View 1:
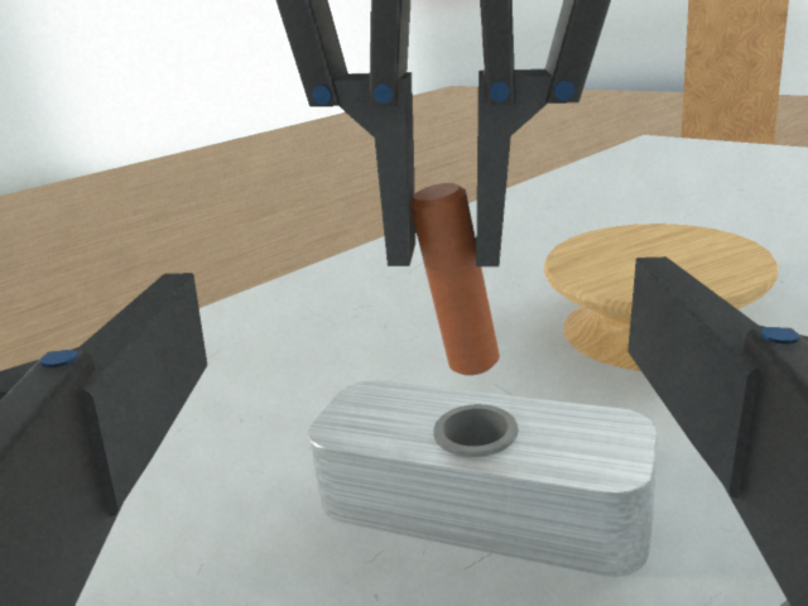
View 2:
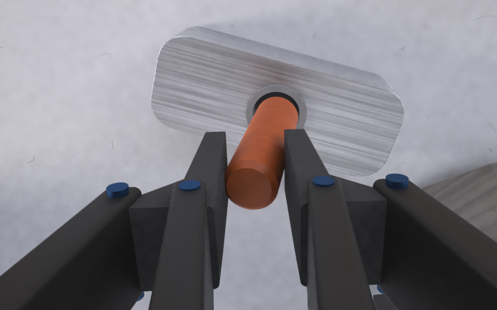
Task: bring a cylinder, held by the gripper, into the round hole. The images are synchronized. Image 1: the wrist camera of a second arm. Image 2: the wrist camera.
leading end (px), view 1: x=474, y=363
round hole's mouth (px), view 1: x=475, y=426
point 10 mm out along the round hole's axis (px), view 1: x=473, y=399
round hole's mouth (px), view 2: x=276, y=114
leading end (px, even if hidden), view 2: x=277, y=115
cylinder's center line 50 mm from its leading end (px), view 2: x=252, y=178
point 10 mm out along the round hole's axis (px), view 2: x=275, y=122
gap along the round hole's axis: 18.7 mm
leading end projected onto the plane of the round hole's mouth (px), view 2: x=278, y=101
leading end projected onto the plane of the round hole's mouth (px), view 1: x=478, y=415

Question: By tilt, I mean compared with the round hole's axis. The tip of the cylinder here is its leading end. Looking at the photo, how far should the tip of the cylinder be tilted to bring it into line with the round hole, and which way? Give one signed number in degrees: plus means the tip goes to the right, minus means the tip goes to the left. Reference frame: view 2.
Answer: -6.6°

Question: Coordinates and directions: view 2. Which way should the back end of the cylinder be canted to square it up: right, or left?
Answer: It should be canted right.

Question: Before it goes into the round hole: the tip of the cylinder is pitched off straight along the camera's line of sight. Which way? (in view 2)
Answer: Toward the lens

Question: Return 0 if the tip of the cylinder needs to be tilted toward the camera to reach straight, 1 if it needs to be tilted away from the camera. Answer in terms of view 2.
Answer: 1

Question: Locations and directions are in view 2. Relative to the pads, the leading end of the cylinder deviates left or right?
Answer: right

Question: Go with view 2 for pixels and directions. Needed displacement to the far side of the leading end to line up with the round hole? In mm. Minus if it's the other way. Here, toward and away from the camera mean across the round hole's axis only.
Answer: 6.1

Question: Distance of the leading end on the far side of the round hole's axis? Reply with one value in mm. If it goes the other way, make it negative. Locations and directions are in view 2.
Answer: -6.1
